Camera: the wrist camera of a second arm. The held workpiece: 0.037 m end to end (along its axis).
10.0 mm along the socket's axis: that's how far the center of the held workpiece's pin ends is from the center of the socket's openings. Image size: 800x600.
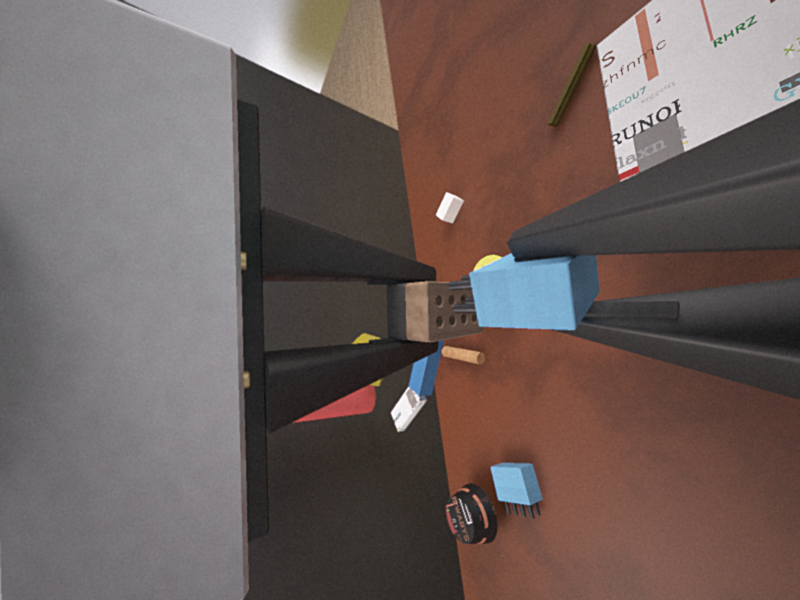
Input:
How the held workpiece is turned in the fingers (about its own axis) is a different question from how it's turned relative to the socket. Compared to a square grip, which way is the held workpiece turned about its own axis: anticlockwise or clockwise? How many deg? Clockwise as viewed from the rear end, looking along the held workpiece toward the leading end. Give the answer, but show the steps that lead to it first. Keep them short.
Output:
Across its leading end, its midline runs from [468, 273] to [473, 301]
Square in the fingers, that would run from [465, 276] to [476, 298]
So it's rolled about 28° clockwise
Answer: 28° clockwise

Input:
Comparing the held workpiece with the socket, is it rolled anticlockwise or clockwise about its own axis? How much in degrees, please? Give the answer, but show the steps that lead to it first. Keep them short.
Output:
Across its leading end, its midline runs from [468, 273] to [473, 301]
Matched to the socket, that would run from [470, 273] to [471, 302]
So it's rolled about 16° anticlockwise
Answer: 16° anticlockwise

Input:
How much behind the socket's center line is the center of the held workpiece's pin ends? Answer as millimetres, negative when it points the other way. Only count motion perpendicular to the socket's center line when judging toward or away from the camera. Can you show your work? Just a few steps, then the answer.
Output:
Leading end at [470, 287], socket at [458, 309]
Gap along the axis ≈ 10.0 mm
Pushed straight in, it lands at [449, 289]
Its miss has a component of 9.0 px toward the viewer
Scale that way ≈ 1.49 px/mm
Offset = 9.0 / 1.49 = 6.0 mm
Answer: -6.0

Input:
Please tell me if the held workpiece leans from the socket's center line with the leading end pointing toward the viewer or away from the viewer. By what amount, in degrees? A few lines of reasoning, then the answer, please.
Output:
If it were straight, the held workpiece would be seen about 57° from end-on
It's seen about 60° from end-on
Its rear end leans 60 - 57 = 3° away from the viewer, so its leading end points toward the viewer
Answer: 3° toward

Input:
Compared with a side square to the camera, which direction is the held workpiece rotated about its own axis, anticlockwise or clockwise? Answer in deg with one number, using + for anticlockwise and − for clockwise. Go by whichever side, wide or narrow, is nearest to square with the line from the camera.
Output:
14

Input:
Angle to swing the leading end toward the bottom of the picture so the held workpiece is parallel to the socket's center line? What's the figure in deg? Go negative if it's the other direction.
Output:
0

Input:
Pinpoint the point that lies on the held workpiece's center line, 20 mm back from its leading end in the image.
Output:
[526, 284]

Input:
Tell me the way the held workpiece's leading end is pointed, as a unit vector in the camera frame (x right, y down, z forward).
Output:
[-0.71, 0.03, 0.70]

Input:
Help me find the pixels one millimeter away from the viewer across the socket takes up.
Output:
1.4

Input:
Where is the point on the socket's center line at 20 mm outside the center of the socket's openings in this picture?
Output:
[505, 310]
